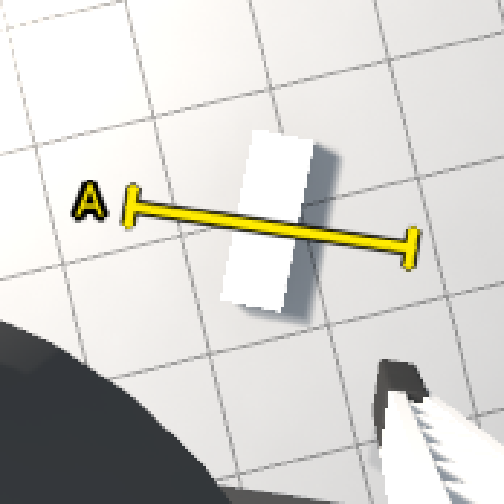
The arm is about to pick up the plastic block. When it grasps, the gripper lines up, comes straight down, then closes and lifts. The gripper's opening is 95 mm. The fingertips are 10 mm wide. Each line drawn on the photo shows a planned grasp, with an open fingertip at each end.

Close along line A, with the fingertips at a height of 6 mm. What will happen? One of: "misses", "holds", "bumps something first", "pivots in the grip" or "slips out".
holds
